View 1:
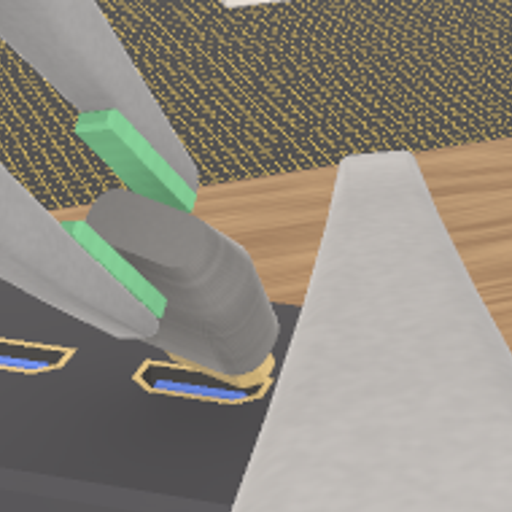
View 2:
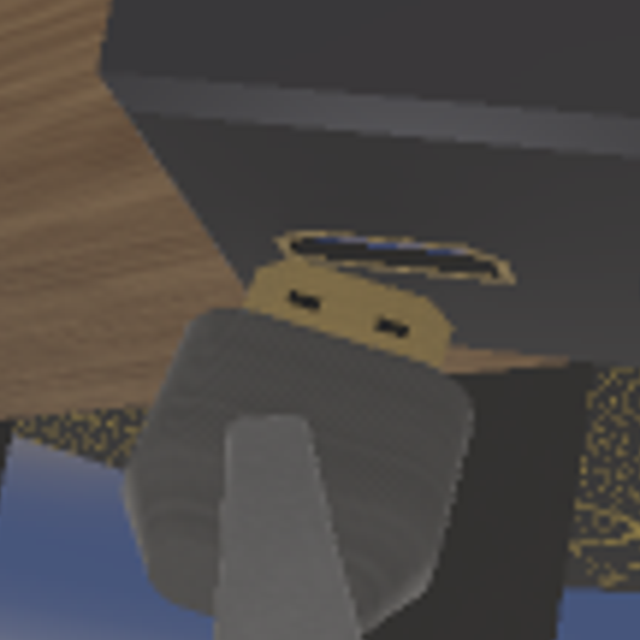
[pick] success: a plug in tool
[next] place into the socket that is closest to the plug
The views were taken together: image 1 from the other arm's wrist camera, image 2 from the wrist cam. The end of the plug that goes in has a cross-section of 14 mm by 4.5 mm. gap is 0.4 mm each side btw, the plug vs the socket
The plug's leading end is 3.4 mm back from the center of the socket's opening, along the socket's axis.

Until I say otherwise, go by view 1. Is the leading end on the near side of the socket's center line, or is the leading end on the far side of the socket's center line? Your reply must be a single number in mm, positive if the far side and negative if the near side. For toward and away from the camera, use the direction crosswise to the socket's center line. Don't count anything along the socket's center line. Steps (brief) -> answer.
View 1: leading end at (215, 359), socket at (199, 383)
View 2: leading end at (354, 300), socket at (391, 254)
Let g be the gap along the axis, d the offset away from view 1's camera, and s the offset to the right in view 1
s ≈ 2.1 mm
In view 1 it looks 2.7 mm out along the axis: 0.87 g + 0.5 d = 2.7
In view 2 it looks -2.0 mm across the axis (right is positive): 0.54 d - 0.84 s = -2.0
Solving: g = 3.4 mm, d = -0.4 mm
So: -0.4
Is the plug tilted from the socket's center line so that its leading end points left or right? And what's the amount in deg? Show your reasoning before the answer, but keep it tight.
Leading end at (215, 359)
20 mm back along its center line: (169, 271)
If it were straight, that would be at (205, 197)
The difference has a component of 41.3 px left
At about 9.37 px/mm, that's 41.3 / 9.37 = 4.4 mm
Its back end leans asin(4.4 / 20) = 13° that way, so its leading end points right
So: 13° right
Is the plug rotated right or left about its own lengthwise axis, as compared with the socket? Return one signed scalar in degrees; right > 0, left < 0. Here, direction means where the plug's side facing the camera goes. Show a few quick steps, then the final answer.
Across its leading end, its midline runs from (206, 375) to (224, 343)
Matched to the socket, that would run from (211, 376) to (220, 342)
So it's rolled about 14° left
So: -14
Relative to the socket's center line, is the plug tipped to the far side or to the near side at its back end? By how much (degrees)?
32° to the near side
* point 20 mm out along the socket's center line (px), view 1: (188, 225)
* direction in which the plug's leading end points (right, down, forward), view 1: [0.14, 0.29, 0.95]
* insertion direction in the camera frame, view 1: [-0.01, 0.77, 0.64]
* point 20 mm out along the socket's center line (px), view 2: (344, 536)
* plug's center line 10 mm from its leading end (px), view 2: (322, 393)
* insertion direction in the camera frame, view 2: [0.18, -0.96, 0.23]
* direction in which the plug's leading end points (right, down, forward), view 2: [0.26, -0.64, 0.72]
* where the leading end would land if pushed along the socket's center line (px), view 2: (362, 253)
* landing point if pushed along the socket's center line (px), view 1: (217, 384)
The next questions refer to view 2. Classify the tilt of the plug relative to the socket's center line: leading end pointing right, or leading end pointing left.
right
